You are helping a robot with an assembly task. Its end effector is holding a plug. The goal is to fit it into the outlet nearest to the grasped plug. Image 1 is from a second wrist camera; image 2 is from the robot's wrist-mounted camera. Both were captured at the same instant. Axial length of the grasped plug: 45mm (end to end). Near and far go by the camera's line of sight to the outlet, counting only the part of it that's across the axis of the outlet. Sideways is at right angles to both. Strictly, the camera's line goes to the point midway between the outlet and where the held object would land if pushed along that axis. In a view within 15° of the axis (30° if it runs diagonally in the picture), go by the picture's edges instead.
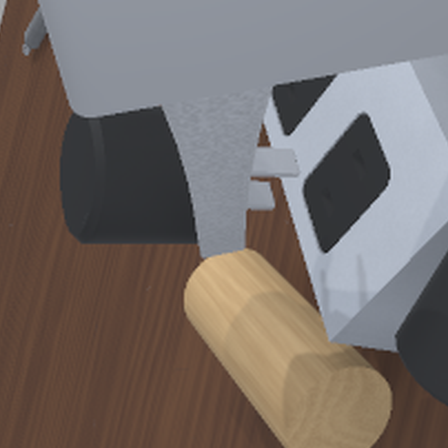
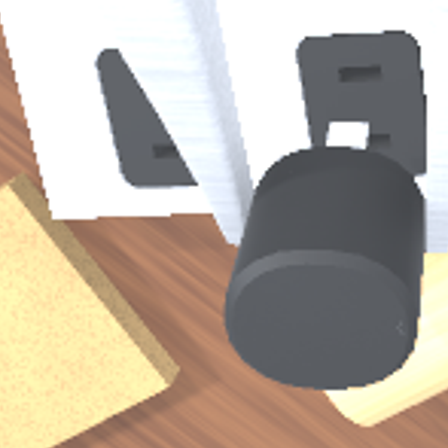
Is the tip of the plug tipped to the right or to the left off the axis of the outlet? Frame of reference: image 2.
Left
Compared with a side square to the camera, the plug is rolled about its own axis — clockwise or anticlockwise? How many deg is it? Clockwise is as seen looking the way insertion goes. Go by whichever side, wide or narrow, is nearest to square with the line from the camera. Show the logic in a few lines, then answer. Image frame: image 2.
Across its tip, its midline runs from (331, 156) to (368, 158)
Square to the camera, that would run from (331, 154) to (368, 160)
So it's rolled about 9° anticlockwise
So: 9° anticlockwise
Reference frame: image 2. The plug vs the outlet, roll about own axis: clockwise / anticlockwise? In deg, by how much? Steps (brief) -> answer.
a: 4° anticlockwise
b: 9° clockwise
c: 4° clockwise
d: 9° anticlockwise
Across its tip, its midline runs from (331, 156) to (368, 158)
Matched to the outlet, that would run from (331, 158) to (368, 155)
So it's rolled about 9° clockwise
So: b
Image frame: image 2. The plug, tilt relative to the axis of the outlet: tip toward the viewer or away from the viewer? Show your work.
If it were straight, the plug would be seen about 26° from end-on
It's seen about 32° from end-on
Its tail end leans 32 - 26 = 6° away from the viewer, so its tip points toward the viewer
So: Toward
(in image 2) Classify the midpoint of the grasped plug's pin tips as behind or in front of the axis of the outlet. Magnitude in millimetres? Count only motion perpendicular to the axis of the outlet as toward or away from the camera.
3.5 mm behind
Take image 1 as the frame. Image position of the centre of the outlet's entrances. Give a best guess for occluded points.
(343, 182)
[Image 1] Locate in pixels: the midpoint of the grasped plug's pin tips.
(284, 179)
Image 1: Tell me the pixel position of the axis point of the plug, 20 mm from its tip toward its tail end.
(198, 176)
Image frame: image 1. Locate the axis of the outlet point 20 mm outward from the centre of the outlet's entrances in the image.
(267, 162)
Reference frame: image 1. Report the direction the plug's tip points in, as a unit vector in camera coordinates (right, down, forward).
[0.86, 0.04, 0.51]
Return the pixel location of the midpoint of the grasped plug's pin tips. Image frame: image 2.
(350, 157)
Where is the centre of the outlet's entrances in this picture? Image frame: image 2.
(365, 108)
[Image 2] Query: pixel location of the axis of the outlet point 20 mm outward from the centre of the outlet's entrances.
(341, 151)
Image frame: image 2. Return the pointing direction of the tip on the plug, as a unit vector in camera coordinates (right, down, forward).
[0.00, -0.56, 0.83]
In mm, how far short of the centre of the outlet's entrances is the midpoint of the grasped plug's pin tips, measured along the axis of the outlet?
13.3 mm
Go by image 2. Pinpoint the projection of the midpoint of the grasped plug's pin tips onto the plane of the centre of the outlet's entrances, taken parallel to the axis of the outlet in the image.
(365, 128)
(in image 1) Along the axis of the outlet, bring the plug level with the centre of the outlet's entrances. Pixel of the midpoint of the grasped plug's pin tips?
(332, 192)
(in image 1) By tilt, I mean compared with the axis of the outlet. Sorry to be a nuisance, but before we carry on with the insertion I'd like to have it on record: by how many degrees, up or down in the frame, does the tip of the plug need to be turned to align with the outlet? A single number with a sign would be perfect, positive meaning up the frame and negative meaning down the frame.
-11°
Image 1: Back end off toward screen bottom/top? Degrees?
Toward screen bottom, 11°
